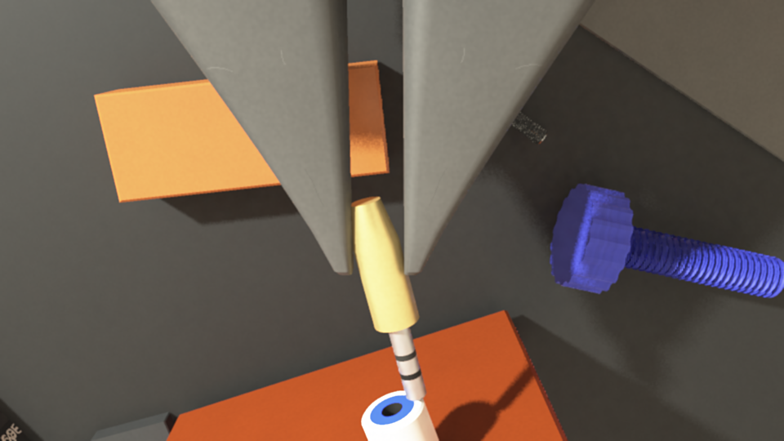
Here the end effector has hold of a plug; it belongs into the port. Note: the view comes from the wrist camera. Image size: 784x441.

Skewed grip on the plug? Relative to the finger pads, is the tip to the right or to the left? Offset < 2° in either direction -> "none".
Right
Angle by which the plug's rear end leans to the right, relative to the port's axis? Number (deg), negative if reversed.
+5
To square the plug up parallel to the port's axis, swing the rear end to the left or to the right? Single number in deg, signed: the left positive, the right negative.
+5
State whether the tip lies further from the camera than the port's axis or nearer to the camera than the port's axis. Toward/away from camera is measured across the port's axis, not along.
Nearer
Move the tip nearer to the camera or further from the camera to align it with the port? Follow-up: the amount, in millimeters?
1.3 mm further
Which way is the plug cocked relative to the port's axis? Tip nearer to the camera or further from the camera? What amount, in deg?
1° nearer
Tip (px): (417, 397)
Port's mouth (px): (392, 409)
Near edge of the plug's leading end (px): (418, 400)
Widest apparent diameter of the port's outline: 23 px
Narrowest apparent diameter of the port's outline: 12 px
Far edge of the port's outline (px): (390, 404)
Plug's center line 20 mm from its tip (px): (387, 287)
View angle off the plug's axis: 60°
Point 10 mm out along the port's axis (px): (372, 359)
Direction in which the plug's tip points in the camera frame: [0.24, 0.94, 0.24]
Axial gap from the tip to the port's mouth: 1.2 mm
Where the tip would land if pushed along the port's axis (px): (419, 402)
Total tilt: 6°
